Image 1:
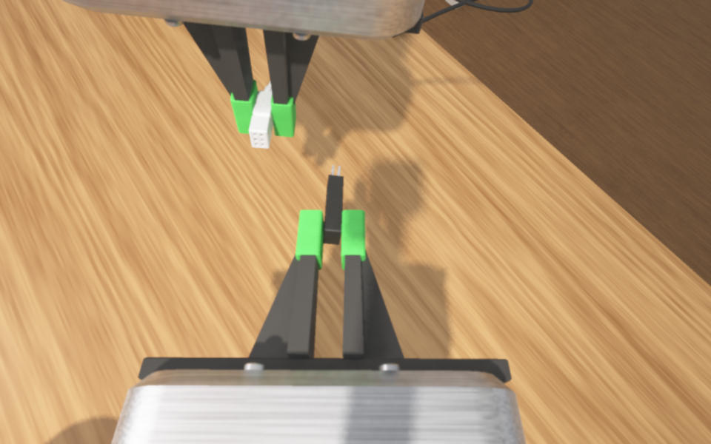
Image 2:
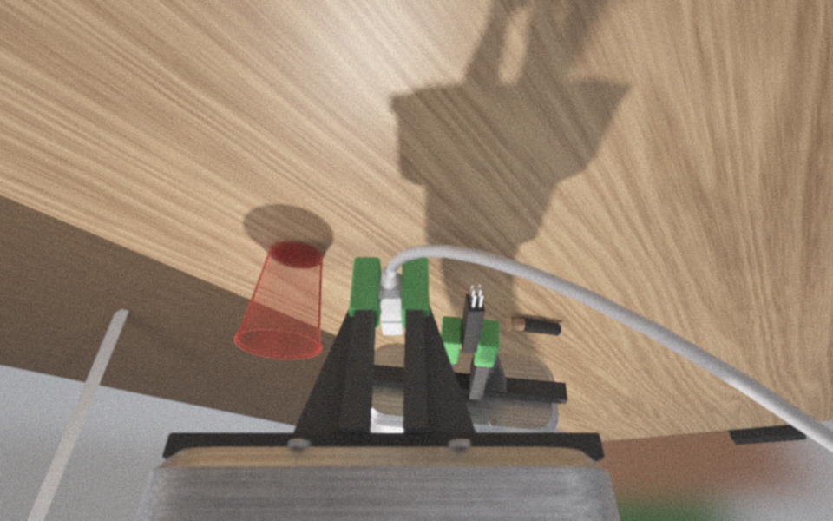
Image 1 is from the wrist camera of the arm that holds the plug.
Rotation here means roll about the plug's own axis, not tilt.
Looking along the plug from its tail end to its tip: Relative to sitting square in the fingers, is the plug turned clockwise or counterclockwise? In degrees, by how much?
9° clockwise

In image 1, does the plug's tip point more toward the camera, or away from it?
Away

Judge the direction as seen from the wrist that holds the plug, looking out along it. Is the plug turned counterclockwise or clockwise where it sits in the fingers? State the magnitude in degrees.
9° clockwise
